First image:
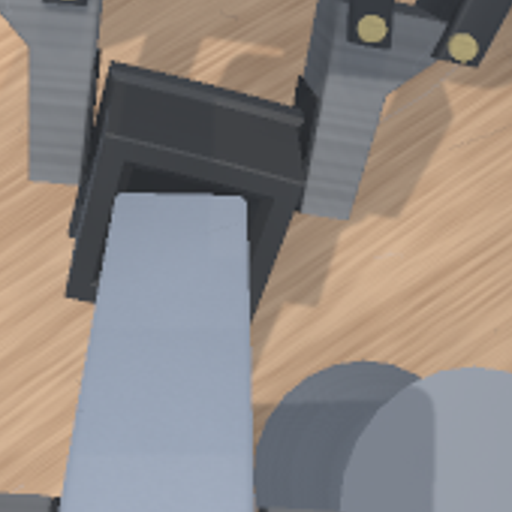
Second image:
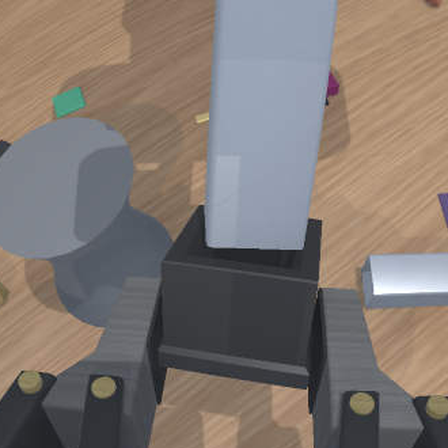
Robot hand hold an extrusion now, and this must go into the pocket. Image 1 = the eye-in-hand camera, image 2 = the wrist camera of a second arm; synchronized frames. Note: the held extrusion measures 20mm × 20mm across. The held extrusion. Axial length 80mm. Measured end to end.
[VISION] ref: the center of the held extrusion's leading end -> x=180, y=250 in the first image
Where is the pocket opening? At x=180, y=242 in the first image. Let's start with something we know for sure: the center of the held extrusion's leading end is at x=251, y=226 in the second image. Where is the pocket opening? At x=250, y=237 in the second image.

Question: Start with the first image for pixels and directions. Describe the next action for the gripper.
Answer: Roll the extrusion 15° clockwise, as seen from its back end. Then guide it straight in.
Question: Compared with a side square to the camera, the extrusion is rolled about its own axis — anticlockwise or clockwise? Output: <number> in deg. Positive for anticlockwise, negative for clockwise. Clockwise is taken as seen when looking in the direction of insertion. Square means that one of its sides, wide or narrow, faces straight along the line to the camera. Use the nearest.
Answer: 3
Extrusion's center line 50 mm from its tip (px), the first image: x=165, y=454
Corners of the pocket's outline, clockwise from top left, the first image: x=132, y=172, x=261, y=204, x=224, y=307, x=102, y=279
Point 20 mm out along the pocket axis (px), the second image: x=257, y=149
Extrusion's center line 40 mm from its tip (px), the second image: x=268, y=40
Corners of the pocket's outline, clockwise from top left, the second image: x=214, y=214, x=299, y=224, x=293, y=265, x=193, y=252
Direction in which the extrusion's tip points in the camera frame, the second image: [-0.07, 0.80, 0.60]
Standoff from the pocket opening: 2.6 mm
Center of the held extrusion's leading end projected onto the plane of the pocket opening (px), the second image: x=250, y=237
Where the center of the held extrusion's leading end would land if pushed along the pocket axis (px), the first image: x=180, y=242
